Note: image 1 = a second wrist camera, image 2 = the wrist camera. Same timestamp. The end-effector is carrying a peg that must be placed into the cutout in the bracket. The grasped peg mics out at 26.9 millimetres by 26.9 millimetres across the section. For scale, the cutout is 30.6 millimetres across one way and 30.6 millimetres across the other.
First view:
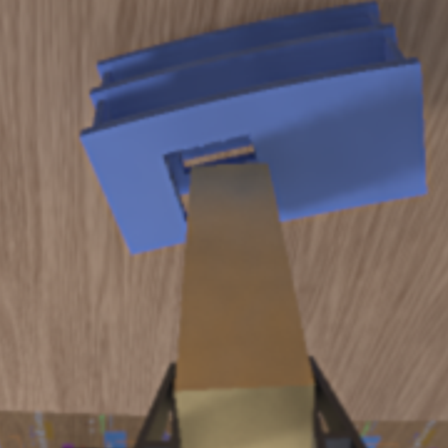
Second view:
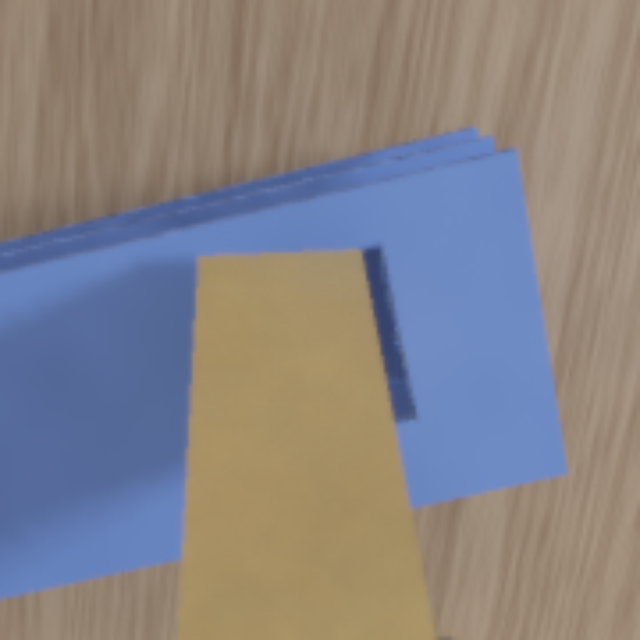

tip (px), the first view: (231, 198)
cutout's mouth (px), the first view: (216, 179)
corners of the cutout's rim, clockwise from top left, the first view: (163, 155), (249, 135), (266, 203), (186, 220)
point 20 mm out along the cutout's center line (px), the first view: (219, 213)
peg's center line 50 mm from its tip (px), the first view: (235, 265)
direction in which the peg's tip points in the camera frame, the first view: [-0.05, -0.62, 0.78]
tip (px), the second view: (283, 329)
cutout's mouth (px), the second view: (311, 355)
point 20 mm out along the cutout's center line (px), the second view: (312, 382)
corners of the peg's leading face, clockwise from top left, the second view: (198, 255), (361, 249), (361, 397), (210, 403)
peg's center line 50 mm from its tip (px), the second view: (292, 476)
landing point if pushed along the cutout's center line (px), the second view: (283, 323)
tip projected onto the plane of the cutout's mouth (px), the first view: (230, 191)
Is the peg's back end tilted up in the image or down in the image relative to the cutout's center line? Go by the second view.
down
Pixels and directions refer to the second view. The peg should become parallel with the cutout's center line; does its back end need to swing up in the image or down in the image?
up
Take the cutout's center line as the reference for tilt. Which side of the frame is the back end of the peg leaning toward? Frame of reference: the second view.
Right
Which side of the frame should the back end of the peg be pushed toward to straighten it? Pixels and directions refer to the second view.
Left
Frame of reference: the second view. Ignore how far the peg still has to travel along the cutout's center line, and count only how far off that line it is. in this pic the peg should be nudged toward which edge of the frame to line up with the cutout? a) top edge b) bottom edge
b
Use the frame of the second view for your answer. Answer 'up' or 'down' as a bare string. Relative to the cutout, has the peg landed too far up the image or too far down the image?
up
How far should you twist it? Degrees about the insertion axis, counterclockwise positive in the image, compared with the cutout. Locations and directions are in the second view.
+11
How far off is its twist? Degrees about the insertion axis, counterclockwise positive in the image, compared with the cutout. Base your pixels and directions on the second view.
-11
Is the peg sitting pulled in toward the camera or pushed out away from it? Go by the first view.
Pushed out away from the camera, 5.9 mm.
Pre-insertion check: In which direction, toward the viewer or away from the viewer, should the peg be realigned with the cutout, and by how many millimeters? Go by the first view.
Toward the viewer, 5.9 mm
